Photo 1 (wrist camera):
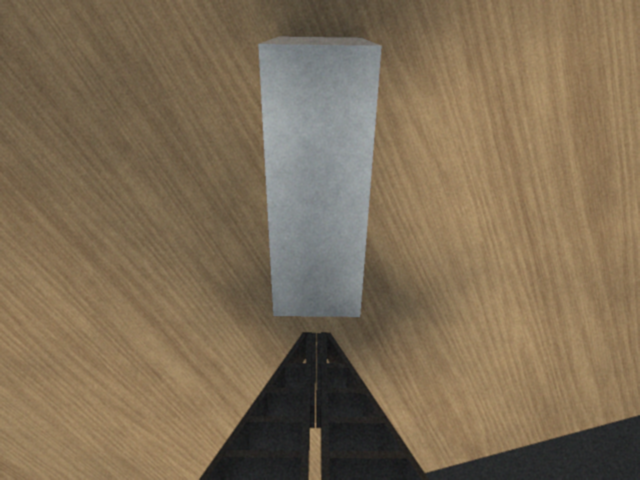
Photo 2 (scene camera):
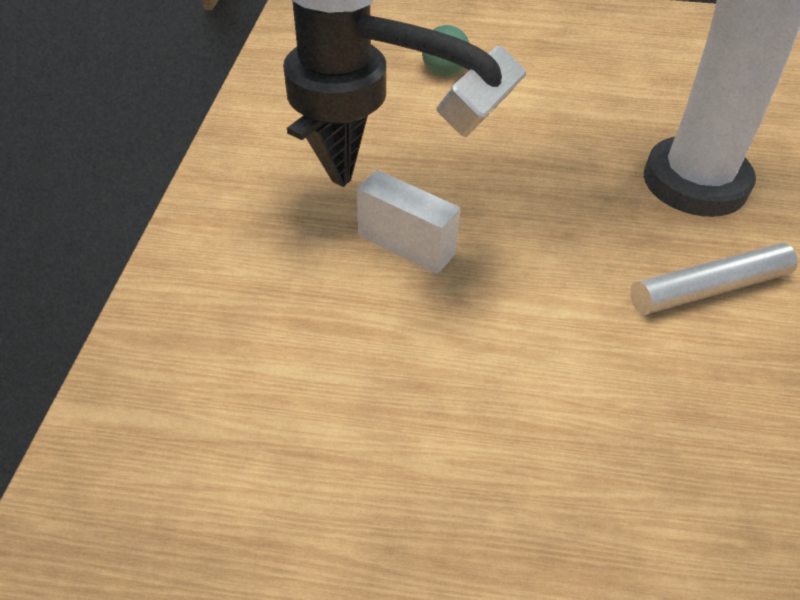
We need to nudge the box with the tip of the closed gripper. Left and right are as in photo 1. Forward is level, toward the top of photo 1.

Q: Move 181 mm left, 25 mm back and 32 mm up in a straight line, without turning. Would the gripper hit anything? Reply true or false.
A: false
